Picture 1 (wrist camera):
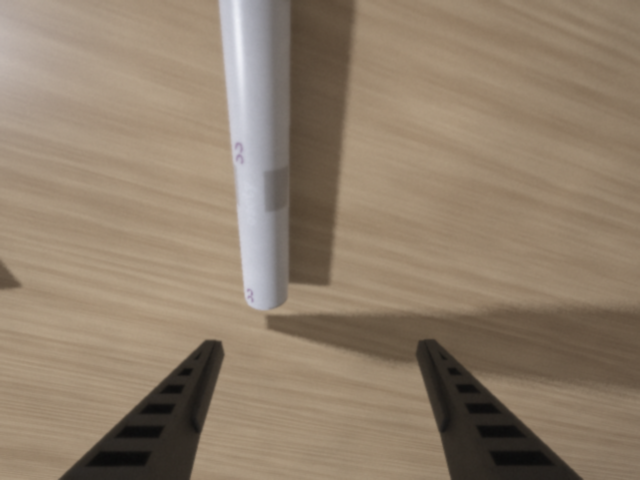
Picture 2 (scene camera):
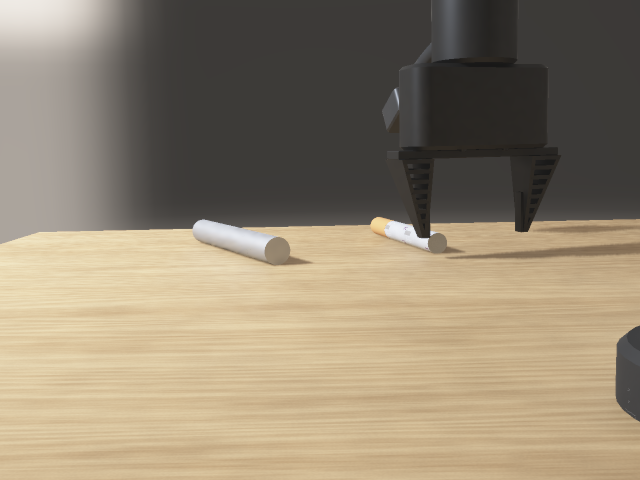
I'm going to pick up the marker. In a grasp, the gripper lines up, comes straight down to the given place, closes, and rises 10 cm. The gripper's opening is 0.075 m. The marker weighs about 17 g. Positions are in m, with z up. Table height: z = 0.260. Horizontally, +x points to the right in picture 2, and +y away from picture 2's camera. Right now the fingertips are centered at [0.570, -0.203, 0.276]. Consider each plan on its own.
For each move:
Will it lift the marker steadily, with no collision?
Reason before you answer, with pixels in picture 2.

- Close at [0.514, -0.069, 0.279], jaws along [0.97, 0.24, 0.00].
Open fingertips: [345, 217] and [422, 214]
Their height above the table: 0.019 m
Way in: clear.
Between the pads: nothing. They close 0.002 m short of it.
Answer: No.

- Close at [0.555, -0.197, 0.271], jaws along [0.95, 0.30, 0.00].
Open fingertips: [407, 244] and [497, 238]
Their height above the table: 0.011 m
Way in: clear.
Between the pads: nothing. They close 0.006 m to the side of it.
Answer: No.
